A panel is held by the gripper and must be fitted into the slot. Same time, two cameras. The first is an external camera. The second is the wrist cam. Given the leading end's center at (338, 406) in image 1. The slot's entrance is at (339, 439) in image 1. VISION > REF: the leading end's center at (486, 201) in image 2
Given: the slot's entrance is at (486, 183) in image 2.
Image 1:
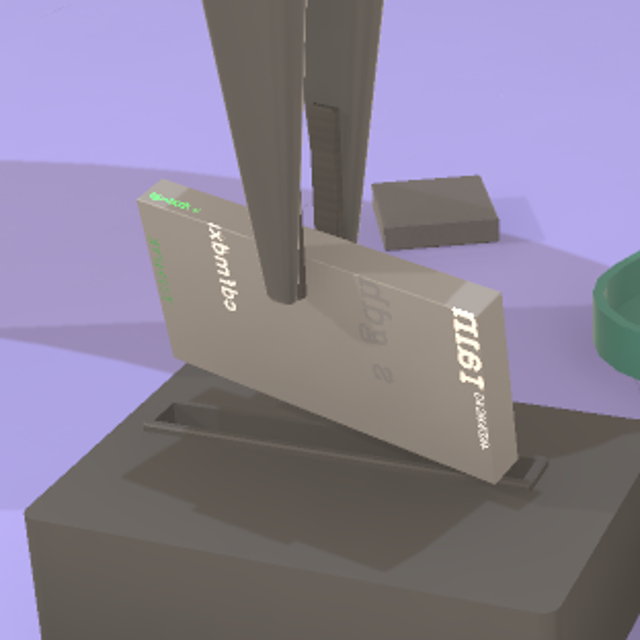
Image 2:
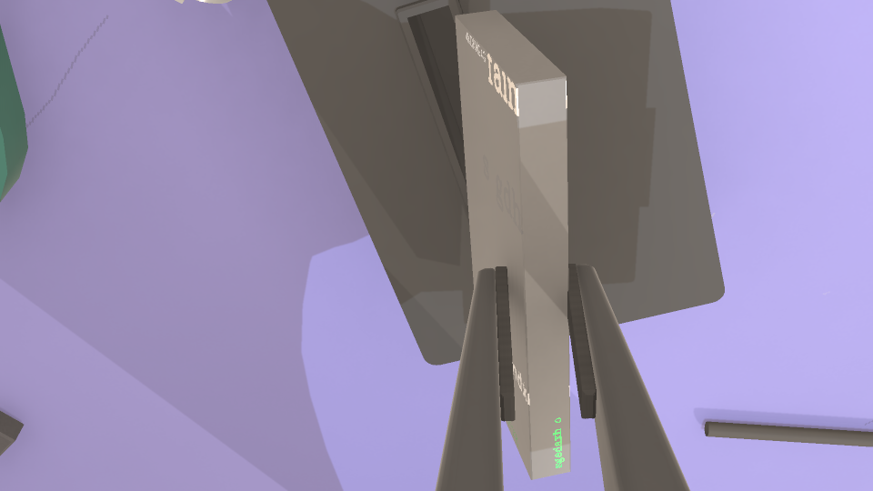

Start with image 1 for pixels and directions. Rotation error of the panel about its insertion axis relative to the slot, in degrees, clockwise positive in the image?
+14
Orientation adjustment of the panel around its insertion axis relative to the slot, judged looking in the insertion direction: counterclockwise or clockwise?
counterclockwise
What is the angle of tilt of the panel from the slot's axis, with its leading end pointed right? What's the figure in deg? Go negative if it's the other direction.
5
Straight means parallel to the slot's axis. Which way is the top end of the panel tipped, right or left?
It's tipped left.
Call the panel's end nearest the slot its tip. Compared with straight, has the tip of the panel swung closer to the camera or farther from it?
farther
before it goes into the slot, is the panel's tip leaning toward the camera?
no
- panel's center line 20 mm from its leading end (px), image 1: (322, 317)
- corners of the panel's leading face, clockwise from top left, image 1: (173, 358), (197, 336), (518, 459), (495, 485)
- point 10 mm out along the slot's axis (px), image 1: (336, 387)
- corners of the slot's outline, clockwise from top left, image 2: (407, 17), (448, 5), (550, 317), (516, 325)
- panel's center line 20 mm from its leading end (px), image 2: (517, 253)
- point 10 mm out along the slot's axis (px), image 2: (487, 212)
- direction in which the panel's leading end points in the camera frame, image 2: [-0.21, -0.47, 0.86]
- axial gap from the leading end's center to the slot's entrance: 6 mm
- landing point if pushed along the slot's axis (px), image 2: (485, 183)
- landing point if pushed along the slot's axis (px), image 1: (340, 438)
